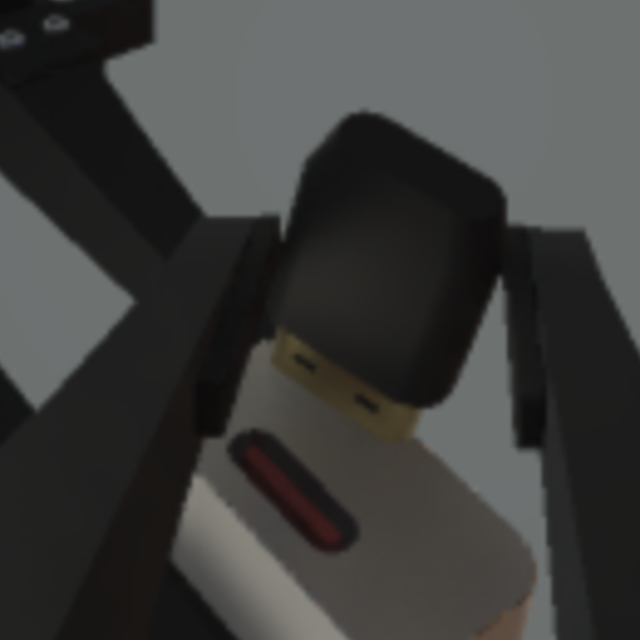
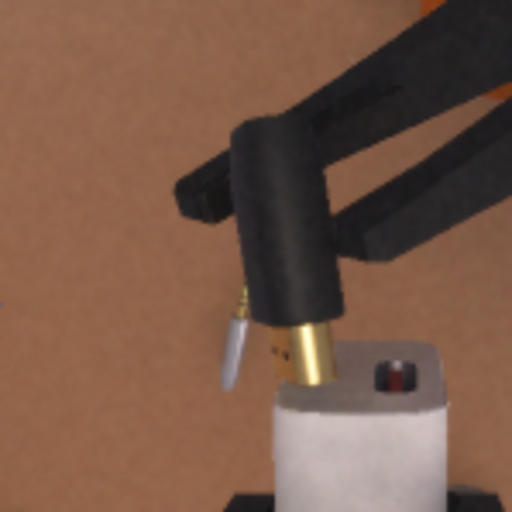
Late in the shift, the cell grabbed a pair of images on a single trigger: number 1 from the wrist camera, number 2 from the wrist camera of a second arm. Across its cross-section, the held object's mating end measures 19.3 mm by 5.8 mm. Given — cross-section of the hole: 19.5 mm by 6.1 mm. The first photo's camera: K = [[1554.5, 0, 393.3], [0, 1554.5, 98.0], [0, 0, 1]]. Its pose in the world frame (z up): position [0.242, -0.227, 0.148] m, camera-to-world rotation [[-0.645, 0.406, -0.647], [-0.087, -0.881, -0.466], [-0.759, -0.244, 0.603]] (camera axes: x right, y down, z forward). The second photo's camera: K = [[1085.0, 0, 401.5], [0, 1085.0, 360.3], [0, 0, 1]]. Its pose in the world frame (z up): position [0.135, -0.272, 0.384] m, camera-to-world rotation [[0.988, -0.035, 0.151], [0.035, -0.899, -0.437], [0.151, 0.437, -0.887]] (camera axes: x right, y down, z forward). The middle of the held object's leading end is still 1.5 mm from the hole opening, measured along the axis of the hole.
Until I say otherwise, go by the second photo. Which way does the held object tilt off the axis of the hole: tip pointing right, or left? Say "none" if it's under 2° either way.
Right
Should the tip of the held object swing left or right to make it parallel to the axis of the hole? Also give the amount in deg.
8° left
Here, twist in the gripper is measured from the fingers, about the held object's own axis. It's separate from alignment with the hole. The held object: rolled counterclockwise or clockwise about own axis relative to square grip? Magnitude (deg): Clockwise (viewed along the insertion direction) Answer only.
29° clockwise
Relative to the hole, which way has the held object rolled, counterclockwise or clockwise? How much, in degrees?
17° counterclockwise
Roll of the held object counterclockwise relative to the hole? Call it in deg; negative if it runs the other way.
+17
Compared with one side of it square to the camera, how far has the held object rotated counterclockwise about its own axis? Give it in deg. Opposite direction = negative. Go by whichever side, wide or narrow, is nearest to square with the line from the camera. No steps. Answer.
+11
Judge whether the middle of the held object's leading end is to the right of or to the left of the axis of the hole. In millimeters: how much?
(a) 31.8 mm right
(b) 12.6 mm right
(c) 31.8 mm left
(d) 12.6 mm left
d
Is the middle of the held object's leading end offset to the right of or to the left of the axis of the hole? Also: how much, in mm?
12.6 mm left
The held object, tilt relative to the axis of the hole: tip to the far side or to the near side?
Near side
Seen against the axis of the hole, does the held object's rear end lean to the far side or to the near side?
Far side
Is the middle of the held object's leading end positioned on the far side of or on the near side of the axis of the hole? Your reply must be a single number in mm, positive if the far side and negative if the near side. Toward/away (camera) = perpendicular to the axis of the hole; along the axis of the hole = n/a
-6.1
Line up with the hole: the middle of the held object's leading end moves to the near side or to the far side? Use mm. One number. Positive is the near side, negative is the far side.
-6.1
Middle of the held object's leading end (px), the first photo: (341, 392)
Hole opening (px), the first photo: (291, 489)
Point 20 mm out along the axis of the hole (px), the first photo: (301, 359)
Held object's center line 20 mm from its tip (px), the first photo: (385, 265)
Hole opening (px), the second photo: (395, 376)
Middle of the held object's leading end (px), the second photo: (305, 377)
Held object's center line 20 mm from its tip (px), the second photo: (283, 231)
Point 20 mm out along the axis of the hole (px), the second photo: (395, 236)
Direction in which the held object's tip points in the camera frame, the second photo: [0.14, 0.98, 0.13]
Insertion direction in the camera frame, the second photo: [0.00, 0.97, 0.22]
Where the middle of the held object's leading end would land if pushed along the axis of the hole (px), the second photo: (305, 387)
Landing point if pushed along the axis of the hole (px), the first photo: (340, 401)
